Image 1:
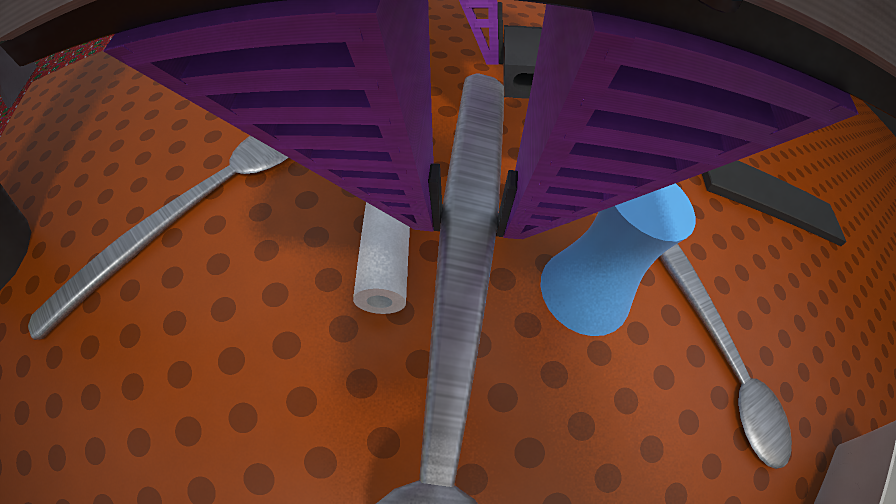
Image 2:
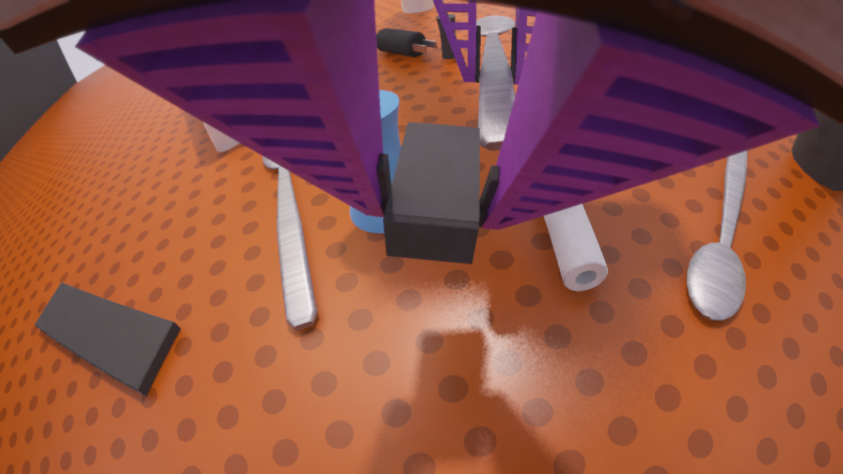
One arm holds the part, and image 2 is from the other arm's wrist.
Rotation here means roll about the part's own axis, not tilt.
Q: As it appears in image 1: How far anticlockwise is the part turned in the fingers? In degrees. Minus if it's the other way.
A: -12
